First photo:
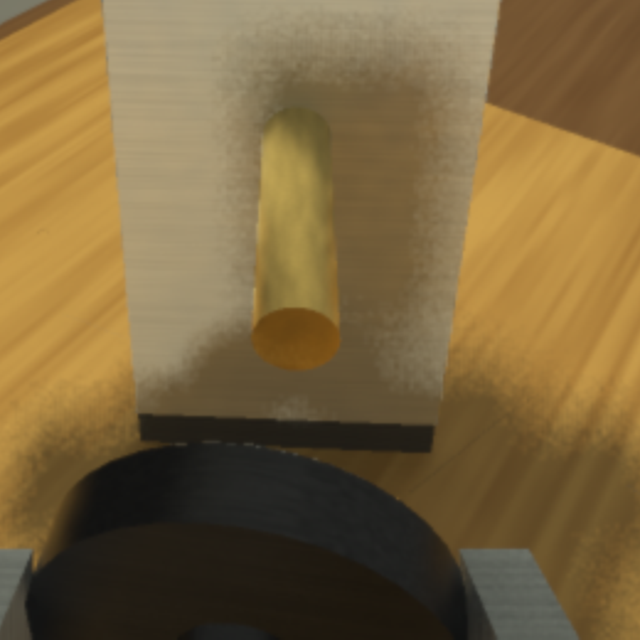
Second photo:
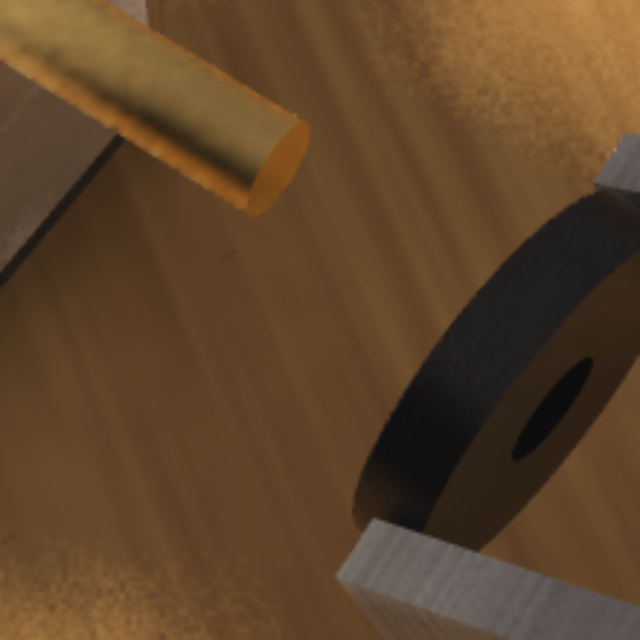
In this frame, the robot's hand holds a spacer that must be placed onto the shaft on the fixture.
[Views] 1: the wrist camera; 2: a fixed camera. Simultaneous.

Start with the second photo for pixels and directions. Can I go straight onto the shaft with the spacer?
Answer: No. Swing the spacer's back end 6° up in the image, pivoting on its leading end. Shift the spacer 5.3 mm up in the image and 1.8 mm closer to the camera. Then push it straight on.
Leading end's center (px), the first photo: [252, 578]
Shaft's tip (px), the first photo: [295, 339]
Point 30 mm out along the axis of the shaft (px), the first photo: [294, 565]
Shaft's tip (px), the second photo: [278, 169]
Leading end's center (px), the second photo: [489, 360]
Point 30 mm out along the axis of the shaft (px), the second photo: [518, 316]
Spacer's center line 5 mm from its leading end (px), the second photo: [527, 389]
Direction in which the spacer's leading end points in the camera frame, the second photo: [-0.77, -0.56, 0.31]
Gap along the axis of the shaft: 29.4 mm
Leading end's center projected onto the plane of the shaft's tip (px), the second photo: [256, 215]
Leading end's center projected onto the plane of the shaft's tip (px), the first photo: [262, 358]
